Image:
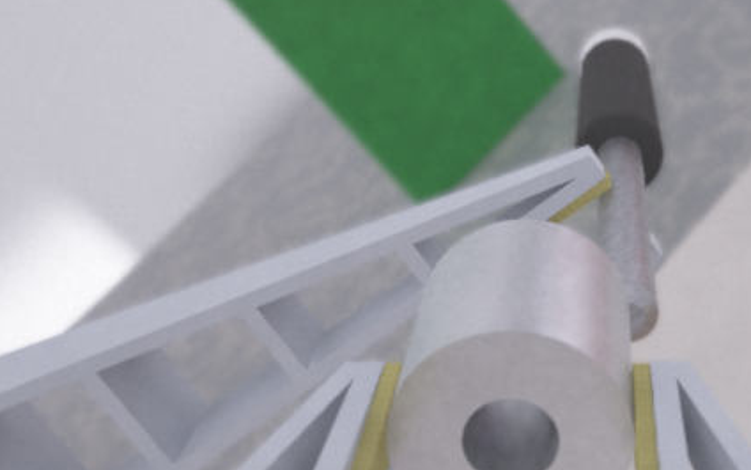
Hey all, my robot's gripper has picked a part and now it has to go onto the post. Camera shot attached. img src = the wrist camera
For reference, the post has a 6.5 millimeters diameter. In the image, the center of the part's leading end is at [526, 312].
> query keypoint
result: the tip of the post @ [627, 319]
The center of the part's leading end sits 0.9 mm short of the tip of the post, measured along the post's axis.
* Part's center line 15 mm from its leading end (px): [515, 400]
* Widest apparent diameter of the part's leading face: 206 px
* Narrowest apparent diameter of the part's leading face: 183 px
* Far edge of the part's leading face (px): [523, 401]
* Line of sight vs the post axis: 26°
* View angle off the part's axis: 30°
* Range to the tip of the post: 12.1 cm
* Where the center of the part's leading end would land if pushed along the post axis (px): [526, 308]

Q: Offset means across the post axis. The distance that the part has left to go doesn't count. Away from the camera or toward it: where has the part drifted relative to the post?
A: Toward it

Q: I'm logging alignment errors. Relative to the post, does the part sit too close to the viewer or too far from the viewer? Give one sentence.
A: It sits too close to the viewer.

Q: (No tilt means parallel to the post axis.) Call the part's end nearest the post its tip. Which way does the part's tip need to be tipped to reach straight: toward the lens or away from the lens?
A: Away from the lens, by 5°.
